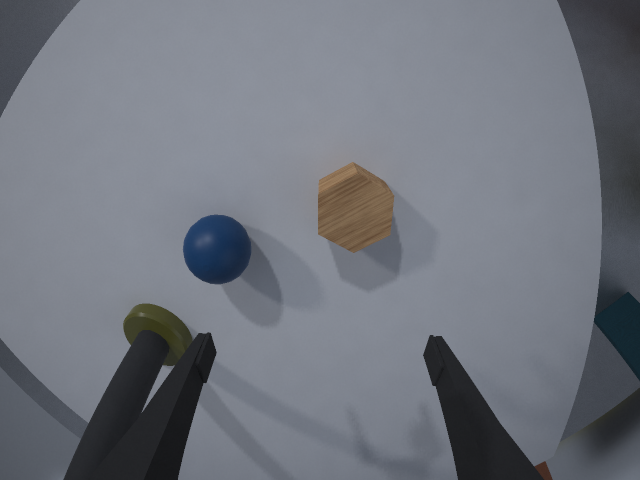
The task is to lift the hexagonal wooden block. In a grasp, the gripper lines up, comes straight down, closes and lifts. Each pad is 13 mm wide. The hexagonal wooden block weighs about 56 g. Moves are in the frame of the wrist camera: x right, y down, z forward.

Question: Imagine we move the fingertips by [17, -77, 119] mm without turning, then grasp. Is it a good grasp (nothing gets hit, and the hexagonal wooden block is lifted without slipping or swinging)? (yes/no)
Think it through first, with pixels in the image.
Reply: Open fingertips: [284, 198] and [397, 200]
Their height above the table: 12 mm
Way in: clear.
The fingers overlap it by 25 mm from their tips.
Width at the pads: 53 mm
Once gripped, the pads press on it head-on.
Weight: about 56 g
Center of mass: [353, 206], 4 mm horizontally from the middle of where it's gripped
The pads can hold that.
Answer: yes

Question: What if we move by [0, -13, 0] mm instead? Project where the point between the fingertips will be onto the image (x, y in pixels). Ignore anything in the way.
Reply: [319, 317]

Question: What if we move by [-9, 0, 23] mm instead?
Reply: [302, 331]
